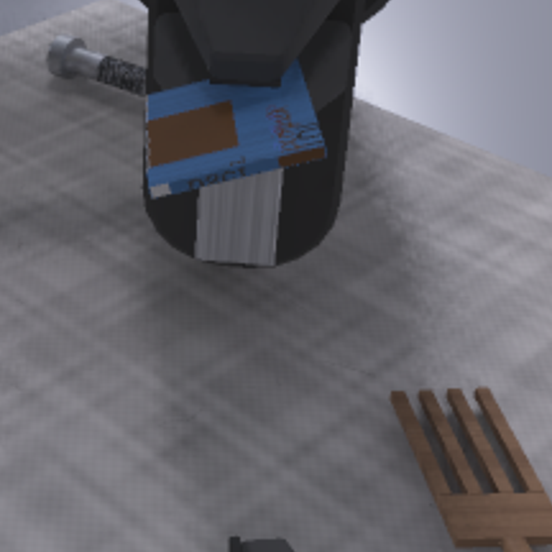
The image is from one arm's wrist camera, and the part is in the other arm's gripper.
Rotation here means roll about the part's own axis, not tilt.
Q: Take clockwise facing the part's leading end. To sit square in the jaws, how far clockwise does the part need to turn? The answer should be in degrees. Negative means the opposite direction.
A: 16.6

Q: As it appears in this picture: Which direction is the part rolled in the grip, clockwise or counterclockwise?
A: counterclockwise

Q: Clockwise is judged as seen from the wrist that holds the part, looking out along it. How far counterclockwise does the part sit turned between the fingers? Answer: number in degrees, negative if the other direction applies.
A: -16.6
